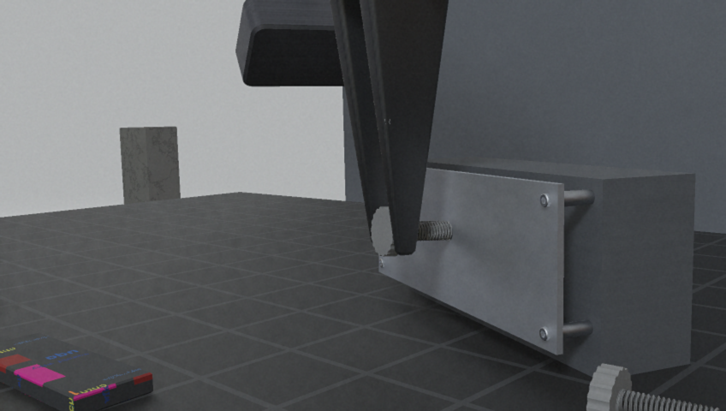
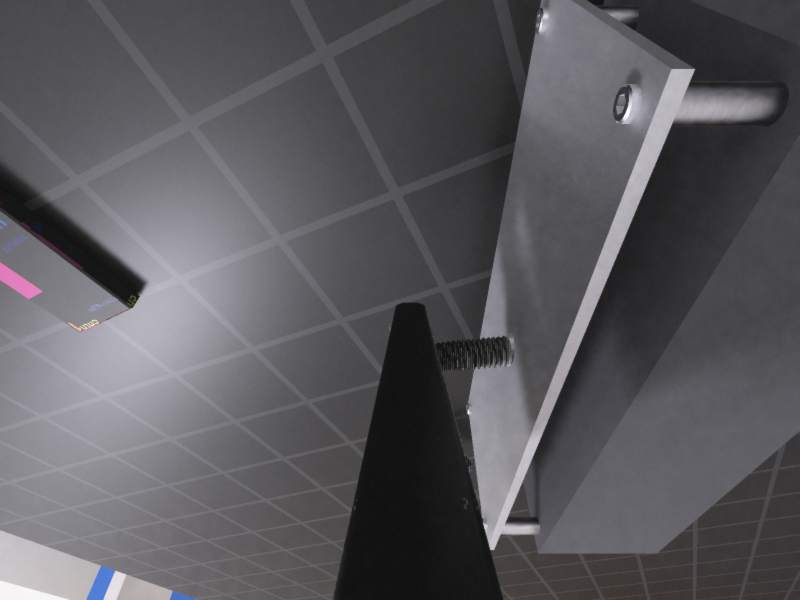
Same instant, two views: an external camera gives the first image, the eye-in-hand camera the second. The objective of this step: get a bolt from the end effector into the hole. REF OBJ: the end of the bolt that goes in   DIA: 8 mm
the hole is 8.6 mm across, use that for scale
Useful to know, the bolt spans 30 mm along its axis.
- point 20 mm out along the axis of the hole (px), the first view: (402, 235)
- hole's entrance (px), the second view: (510, 346)
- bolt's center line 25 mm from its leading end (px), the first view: (392, 231)
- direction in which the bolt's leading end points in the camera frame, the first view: [0.91, 0.00, 0.42]
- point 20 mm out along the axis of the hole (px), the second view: (431, 346)
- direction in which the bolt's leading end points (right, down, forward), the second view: [1.00, -0.08, 0.02]
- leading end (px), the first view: (447, 230)
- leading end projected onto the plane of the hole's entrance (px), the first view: (448, 230)
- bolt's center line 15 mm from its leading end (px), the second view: (449, 356)
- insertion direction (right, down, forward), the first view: [0.93, -0.07, 0.37]
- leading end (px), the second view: (508, 351)
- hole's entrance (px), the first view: (447, 231)
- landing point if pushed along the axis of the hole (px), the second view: (509, 351)

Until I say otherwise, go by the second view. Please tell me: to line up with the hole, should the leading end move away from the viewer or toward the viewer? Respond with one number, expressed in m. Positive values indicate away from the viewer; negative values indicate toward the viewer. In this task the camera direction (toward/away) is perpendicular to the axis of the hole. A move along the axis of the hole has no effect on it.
-0.0004

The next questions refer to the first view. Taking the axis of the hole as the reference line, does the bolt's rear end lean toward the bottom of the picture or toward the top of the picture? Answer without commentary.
up
